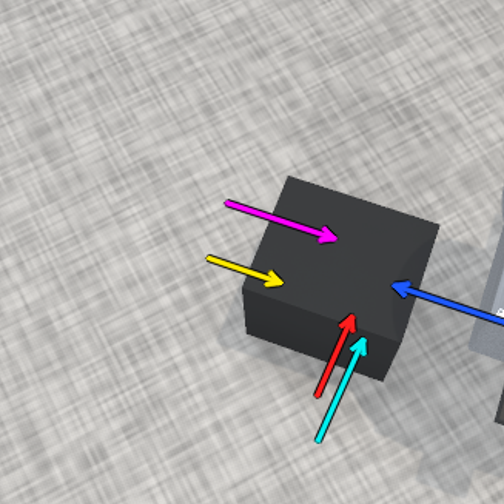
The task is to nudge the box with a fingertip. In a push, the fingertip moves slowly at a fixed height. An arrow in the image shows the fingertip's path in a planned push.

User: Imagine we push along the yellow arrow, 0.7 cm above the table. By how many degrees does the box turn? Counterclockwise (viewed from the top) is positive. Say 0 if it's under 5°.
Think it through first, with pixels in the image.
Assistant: The push goes from (208, 258) to (280, 282).
In the image, it goes mostly right.
The center of mass is at (337, 282). Projected to the push's height, it's at (333, 300).
The push's line passes through the center of mass.
Pushing right, through the center of mass, slides it with almost no turn.
Answer: 0
